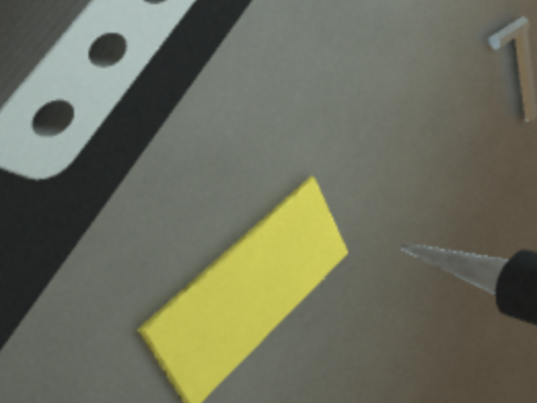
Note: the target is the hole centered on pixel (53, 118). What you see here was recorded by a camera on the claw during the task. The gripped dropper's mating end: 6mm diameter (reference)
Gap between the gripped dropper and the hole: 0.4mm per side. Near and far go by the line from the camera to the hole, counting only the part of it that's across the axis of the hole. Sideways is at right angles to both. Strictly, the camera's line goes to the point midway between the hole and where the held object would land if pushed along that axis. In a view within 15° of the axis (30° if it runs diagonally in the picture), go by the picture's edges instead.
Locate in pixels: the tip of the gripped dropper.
(403, 246)
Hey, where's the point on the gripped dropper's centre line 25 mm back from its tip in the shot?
(509, 279)
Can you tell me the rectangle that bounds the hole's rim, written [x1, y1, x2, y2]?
[31, 99, 74, 137]
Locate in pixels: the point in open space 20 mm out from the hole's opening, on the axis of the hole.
(117, 140)
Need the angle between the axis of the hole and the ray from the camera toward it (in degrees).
31°
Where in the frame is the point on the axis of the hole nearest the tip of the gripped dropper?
(285, 197)
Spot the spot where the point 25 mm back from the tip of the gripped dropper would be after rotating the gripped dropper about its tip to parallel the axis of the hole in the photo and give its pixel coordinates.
(511, 283)
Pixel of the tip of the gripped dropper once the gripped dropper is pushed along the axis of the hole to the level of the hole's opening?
(185, 170)
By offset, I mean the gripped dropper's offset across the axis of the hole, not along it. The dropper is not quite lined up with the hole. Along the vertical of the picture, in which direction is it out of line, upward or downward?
Downward
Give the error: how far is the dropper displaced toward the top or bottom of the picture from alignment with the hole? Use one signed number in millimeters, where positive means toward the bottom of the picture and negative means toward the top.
+1.1 mm
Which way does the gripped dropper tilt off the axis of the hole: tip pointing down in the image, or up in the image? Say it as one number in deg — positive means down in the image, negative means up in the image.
1
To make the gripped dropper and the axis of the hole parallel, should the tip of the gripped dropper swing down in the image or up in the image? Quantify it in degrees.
up, 1°
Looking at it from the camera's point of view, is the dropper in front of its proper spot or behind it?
behind
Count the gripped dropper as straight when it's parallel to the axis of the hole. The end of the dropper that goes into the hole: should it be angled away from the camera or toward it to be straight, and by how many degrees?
Toward the camera, 2°
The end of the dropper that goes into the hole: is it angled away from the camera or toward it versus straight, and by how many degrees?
Away from the camera, 2°
